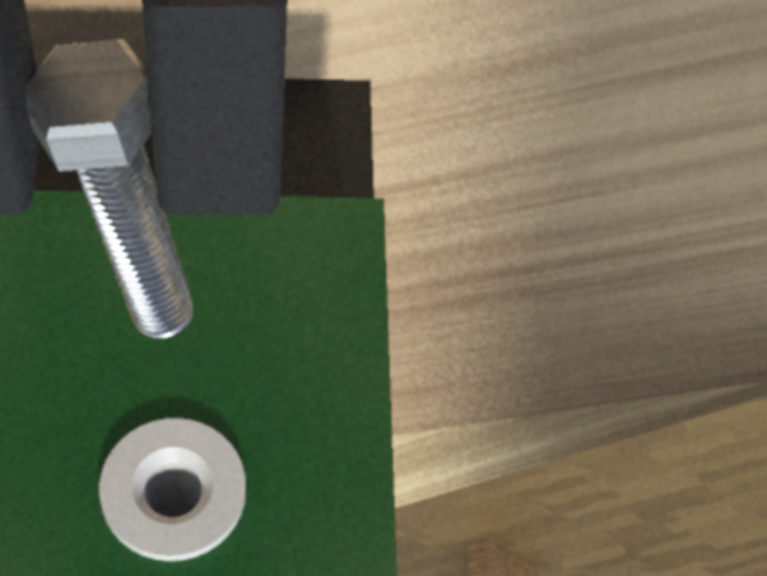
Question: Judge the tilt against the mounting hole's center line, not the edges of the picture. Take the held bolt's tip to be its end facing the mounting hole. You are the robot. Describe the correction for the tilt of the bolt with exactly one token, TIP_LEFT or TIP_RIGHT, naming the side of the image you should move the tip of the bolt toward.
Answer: TIP_LEFT

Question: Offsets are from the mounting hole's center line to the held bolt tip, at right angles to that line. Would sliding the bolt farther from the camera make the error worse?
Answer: Yes

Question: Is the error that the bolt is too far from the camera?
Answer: Yes

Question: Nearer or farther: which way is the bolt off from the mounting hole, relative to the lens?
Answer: Farther

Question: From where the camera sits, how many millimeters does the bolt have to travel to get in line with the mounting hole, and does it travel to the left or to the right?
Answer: 0.8 mm, to the left
